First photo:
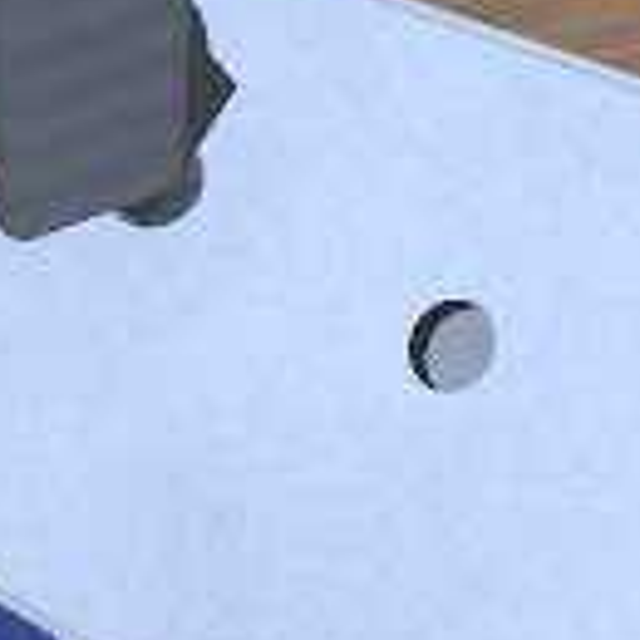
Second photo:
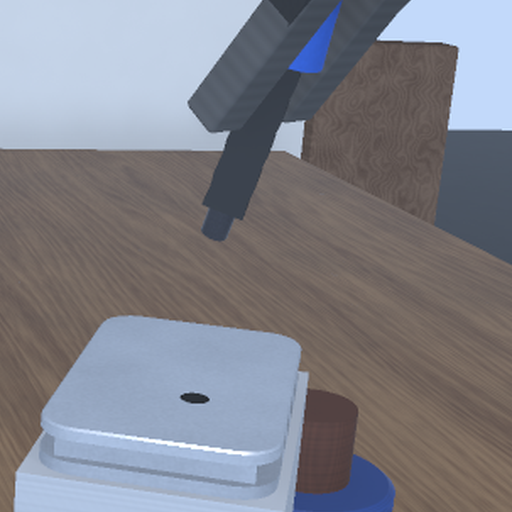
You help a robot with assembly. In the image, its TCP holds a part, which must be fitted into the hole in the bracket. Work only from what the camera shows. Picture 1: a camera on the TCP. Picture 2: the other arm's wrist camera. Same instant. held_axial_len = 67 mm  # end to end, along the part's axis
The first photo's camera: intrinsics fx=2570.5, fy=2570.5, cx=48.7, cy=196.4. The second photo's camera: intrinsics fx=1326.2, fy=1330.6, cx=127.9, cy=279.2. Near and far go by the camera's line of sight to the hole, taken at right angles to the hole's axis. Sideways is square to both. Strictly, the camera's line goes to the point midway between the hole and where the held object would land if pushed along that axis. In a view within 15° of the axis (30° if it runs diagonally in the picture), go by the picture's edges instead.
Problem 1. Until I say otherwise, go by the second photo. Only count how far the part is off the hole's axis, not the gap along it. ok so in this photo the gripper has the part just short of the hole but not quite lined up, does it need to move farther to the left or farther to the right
farther to the left
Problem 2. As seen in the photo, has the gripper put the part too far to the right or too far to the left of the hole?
It has put it too far to the right.
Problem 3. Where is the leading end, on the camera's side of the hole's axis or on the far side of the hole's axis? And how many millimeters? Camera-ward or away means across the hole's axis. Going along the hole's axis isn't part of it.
far side, 0.8 mm
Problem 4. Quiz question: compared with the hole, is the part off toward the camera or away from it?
Away from it
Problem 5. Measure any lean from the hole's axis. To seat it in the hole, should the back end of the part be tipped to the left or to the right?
left
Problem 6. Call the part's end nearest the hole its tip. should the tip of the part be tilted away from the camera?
no
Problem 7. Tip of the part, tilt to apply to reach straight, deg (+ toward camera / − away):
11.1°
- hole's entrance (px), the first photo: (451, 345)
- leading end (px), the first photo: (155, 183)
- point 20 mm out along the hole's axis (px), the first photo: (270, 254)
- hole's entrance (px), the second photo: (194, 398)
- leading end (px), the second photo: (213, 234)
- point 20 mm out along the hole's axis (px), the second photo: (204, 289)
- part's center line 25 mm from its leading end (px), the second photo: (265, 102)
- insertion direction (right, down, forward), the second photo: [-0.07, 0.96, 0.28]
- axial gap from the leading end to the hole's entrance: 29.7 mm
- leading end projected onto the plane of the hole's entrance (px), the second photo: (198, 396)
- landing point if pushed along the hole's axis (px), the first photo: (442, 330)
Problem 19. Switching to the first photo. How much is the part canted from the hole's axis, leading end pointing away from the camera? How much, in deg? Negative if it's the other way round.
+8.7
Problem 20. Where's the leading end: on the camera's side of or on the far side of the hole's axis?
far side
